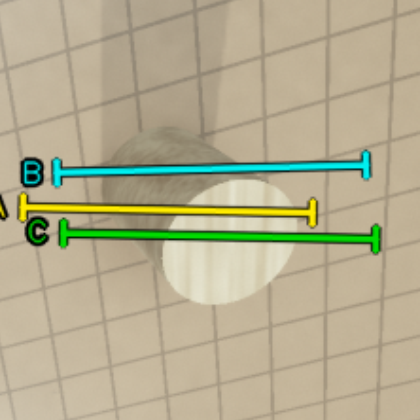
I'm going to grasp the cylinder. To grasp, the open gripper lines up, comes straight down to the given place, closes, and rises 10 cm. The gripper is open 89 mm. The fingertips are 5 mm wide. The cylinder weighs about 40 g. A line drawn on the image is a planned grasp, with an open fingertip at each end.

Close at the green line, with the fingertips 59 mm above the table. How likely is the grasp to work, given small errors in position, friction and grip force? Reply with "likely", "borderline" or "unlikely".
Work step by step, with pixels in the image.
Open fingertips: (63, 233) and (375, 239)
Way in: clear.
The fingers overlap it by 4 mm from their tips.
Width at the pads: 35 mm
Once gripped, the pads press on it head-on.
Weight: about 40 g
Center of mass: (188, 209), 1 mm horizontally from the middle of where it's gripped
The pads can hold that.
Answer: likely
